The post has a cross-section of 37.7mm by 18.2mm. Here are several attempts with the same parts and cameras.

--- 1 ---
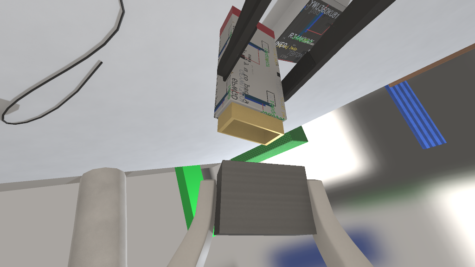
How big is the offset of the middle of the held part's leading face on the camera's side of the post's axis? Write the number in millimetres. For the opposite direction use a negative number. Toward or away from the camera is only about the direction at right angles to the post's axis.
+3
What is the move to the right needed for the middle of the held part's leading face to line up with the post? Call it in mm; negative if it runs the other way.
-3
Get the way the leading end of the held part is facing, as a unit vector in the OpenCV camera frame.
[0.00, -0.87, 0.49]
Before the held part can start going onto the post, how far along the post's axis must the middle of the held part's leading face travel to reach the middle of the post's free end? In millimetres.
25 mm

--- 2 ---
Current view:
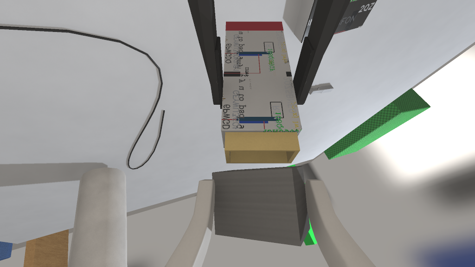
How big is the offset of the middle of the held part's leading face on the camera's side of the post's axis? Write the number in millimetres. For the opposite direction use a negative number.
0
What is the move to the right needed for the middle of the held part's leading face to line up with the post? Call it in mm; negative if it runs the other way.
+2
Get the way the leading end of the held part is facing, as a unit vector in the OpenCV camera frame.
[-0.07, -0.99, 0.15]
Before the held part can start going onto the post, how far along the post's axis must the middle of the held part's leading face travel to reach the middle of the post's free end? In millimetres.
7 mm

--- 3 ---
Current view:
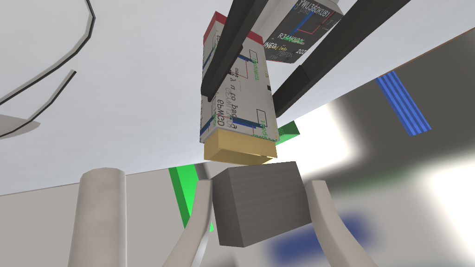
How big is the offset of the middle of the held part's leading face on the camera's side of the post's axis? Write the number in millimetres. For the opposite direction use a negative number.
+2
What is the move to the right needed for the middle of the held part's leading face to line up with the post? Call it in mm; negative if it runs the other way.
-6
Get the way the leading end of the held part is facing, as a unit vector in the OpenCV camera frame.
[-0.21, -0.91, 0.35]
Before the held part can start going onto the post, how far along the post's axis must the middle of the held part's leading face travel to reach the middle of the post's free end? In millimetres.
8 mm

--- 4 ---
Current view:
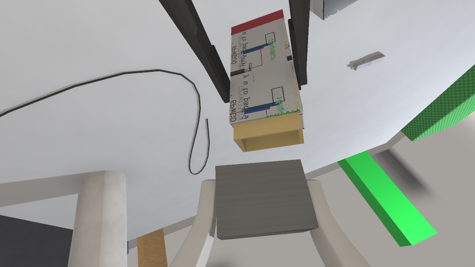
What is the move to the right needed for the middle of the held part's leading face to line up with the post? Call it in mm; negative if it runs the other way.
+8
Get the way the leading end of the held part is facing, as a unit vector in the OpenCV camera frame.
[-0.08, -0.85, 0.52]
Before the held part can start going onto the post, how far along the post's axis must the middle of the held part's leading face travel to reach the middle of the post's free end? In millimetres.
17 mm

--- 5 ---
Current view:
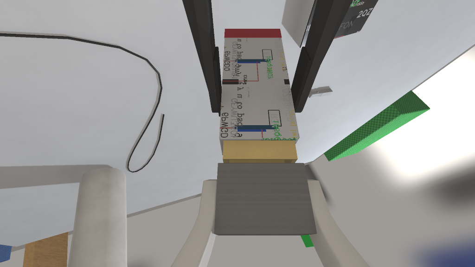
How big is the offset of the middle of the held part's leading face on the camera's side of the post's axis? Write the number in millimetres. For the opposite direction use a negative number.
0
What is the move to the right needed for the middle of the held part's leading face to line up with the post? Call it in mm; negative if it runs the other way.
0
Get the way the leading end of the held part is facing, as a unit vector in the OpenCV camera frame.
[0.00, -0.87, 0.49]
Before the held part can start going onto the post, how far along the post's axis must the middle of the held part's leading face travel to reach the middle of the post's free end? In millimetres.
3 mm

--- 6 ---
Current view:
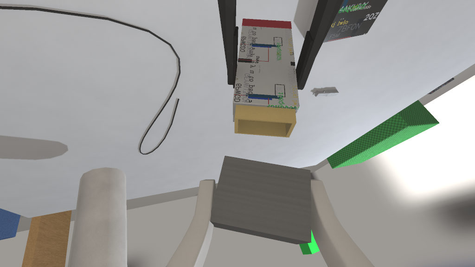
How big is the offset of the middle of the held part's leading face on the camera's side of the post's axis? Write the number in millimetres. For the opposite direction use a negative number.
+7
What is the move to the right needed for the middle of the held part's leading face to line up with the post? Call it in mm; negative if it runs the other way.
-1
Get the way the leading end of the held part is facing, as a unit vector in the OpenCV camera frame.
[0.19, -0.84, 0.51]
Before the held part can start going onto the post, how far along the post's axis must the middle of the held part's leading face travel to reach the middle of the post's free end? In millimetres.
31 mm

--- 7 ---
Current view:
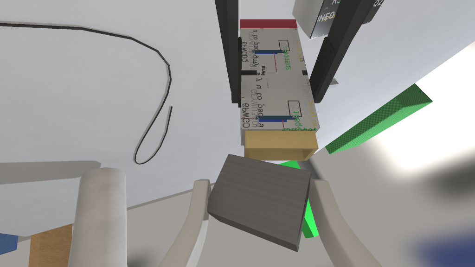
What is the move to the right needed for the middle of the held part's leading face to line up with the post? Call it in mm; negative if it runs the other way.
+6
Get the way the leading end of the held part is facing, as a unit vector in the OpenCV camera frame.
[0.36, -0.80, 0.49]
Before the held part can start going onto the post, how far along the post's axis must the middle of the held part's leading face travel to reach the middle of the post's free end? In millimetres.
9 mm

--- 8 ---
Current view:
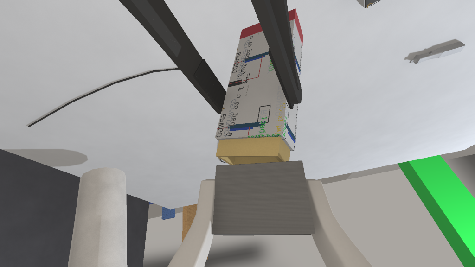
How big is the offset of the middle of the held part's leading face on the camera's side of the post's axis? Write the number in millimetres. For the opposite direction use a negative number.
+3
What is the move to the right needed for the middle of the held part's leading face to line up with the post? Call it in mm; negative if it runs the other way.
-5
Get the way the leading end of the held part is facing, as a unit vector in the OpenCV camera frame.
[0.00, -0.87, 0.49]
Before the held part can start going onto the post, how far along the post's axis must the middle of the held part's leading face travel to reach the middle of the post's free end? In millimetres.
5 mm
